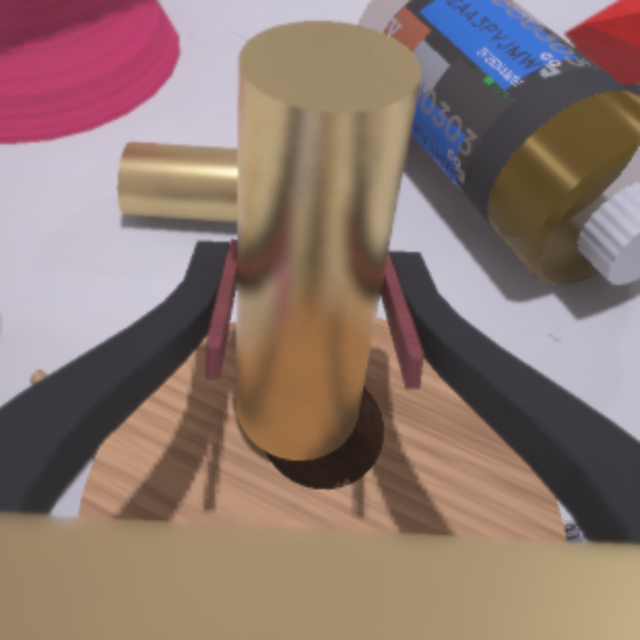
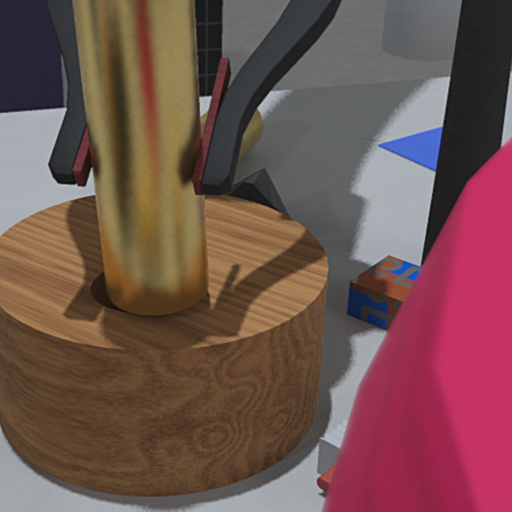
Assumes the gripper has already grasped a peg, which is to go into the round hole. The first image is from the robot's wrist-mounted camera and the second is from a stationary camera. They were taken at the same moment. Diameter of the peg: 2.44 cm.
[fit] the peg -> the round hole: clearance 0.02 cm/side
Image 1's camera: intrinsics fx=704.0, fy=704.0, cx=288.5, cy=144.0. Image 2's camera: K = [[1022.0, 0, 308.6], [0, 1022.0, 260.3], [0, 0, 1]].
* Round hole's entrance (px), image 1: (321, 425)
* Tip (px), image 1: (297, 401)
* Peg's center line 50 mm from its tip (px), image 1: (315, 214)
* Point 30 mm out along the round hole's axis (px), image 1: (329, 340)
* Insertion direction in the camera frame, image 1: [-0.01, 0.74, 0.67]
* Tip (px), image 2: (158, 285)
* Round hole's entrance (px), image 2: (141, 287)
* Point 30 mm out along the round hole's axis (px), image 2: (139, 174)
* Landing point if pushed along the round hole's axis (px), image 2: (158, 295)
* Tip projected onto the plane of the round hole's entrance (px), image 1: (297, 409)
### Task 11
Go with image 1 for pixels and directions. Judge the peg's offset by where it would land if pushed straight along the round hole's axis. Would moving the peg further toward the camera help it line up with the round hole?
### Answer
Yes
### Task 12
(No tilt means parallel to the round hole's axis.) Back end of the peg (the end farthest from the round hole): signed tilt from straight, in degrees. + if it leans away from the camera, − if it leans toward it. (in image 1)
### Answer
6°
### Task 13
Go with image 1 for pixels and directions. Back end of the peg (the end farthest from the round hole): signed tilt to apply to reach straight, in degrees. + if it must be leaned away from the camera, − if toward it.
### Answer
-6°
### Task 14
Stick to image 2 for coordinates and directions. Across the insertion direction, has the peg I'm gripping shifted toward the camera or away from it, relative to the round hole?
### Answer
It has shifted toward the camera.
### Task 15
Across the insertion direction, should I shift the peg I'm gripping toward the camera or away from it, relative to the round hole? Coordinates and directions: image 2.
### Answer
I should shift it away from the camera.
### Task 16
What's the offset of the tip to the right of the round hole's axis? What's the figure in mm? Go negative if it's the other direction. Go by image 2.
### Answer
3.9
